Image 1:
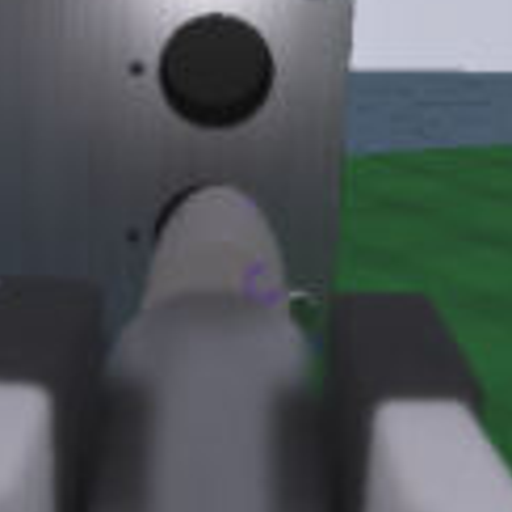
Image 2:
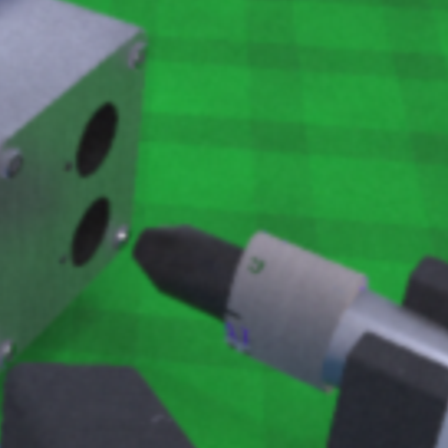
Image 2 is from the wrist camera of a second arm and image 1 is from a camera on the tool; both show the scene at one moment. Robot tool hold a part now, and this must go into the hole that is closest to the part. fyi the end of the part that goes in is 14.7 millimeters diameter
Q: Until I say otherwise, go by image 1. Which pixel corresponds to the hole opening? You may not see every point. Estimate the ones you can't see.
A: [209, 239]
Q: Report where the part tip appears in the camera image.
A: [218, 251]
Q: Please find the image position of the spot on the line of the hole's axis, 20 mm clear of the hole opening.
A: [210, 285]
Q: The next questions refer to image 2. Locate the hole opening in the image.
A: [90, 231]
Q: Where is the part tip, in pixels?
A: [141, 243]
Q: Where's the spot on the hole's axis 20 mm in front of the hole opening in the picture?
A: [178, 269]
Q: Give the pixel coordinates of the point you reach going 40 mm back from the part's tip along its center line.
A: [329, 328]
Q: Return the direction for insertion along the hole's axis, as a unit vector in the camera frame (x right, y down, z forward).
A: [-0.79, -0.34, 0.50]
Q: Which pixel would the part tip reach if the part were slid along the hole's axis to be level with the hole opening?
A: [93, 223]
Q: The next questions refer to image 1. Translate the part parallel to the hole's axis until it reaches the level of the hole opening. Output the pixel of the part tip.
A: [217, 227]
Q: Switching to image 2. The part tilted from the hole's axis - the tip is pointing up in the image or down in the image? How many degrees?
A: Up, 1°
